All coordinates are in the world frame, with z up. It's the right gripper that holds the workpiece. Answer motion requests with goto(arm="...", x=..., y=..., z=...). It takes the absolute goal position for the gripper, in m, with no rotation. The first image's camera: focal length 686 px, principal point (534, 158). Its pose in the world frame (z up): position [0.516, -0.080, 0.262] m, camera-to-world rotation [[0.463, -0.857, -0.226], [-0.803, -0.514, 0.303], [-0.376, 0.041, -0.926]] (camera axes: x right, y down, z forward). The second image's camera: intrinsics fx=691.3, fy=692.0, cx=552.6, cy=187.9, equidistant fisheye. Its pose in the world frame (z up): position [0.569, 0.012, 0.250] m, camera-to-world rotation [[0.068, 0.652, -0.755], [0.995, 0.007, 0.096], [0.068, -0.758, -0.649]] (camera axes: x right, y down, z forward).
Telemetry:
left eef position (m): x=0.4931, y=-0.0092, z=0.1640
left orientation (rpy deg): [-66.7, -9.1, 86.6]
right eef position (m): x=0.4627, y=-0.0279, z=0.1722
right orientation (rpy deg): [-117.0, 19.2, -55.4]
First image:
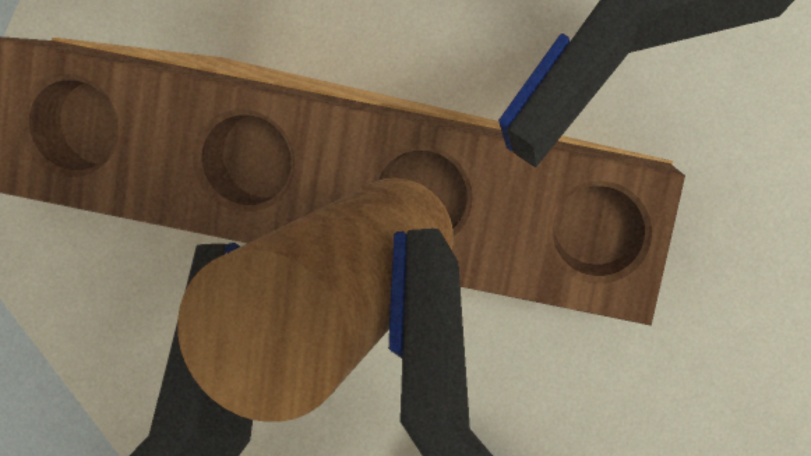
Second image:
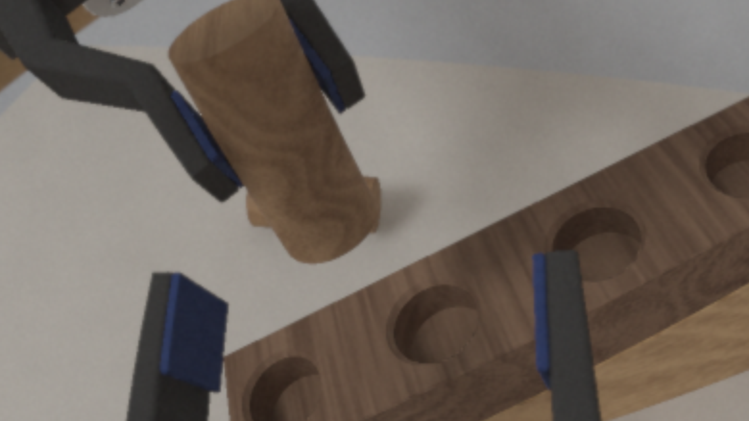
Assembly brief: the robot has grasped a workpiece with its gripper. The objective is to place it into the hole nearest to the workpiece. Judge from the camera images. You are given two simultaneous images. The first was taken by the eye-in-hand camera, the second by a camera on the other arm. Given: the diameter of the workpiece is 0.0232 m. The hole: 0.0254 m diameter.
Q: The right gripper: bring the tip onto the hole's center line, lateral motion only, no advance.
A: goto(arm="right", x=0.4593, y=-0.0237, z=0.1741)

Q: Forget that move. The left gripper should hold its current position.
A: goto(arm="left", x=0.4931, y=-0.0092, z=0.1640)
